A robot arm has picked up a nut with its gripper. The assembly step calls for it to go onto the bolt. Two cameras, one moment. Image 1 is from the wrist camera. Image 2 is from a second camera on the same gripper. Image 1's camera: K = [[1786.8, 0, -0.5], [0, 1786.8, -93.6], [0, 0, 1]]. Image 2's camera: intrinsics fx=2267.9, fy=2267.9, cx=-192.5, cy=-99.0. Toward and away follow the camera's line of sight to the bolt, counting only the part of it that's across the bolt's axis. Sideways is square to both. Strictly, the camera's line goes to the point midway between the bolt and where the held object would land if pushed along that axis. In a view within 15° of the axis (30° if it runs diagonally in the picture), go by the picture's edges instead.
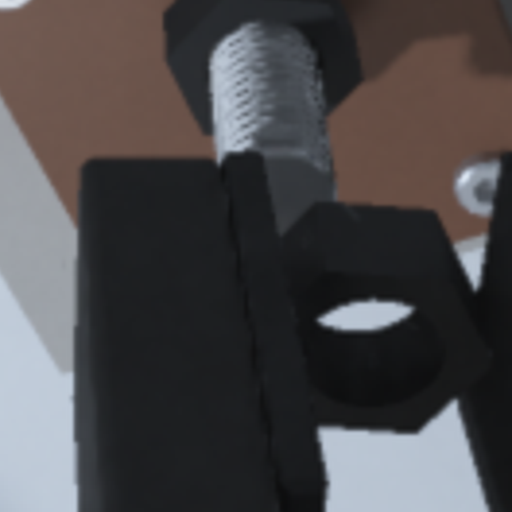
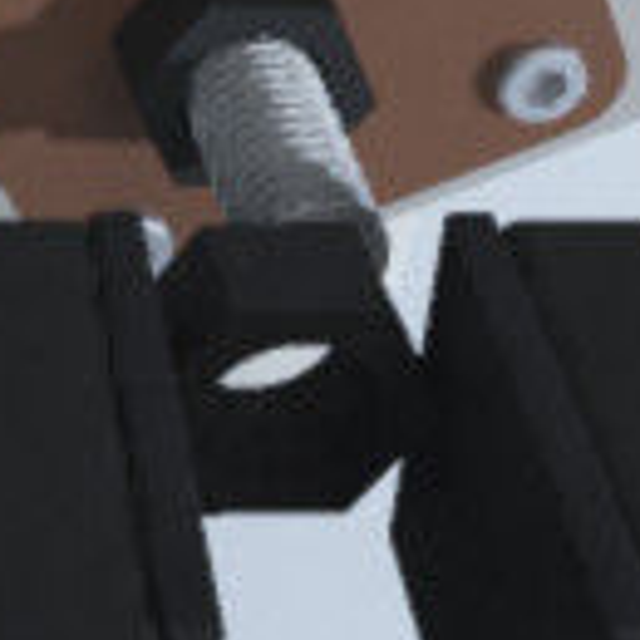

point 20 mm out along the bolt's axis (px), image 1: (304, 424)
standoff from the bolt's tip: 5.9 mm
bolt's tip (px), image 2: (319, 263)
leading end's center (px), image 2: (257, 320)
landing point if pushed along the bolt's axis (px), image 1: (349, 219)
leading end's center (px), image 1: (359, 279)
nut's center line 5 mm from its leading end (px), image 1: (368, 334)

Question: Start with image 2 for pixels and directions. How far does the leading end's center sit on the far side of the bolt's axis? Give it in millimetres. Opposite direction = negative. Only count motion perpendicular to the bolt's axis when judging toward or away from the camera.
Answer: -3.2

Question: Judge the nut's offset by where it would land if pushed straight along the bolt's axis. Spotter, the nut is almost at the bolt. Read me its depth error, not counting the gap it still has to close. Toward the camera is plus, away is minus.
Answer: +3.2 mm
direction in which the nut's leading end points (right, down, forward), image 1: [0.06, -0.50, 0.86]
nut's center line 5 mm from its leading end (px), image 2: (282, 390)
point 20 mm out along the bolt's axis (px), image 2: (433, 550)
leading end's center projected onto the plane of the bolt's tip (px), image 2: (231, 245)
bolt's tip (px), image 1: (279, 199)
